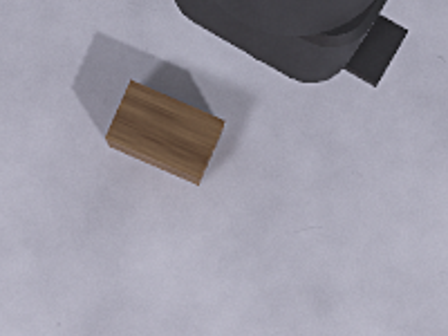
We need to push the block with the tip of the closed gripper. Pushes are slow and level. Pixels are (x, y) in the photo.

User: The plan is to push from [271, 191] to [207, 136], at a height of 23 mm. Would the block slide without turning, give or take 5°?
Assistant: No
